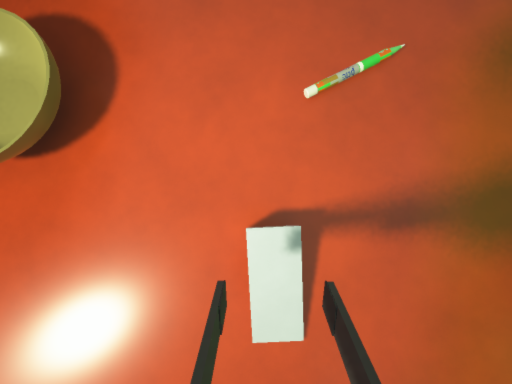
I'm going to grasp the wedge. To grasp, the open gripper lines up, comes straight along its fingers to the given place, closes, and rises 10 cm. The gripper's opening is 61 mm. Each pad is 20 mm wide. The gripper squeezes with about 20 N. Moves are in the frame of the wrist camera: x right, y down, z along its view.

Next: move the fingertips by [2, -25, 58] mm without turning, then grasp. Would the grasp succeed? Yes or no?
Yes
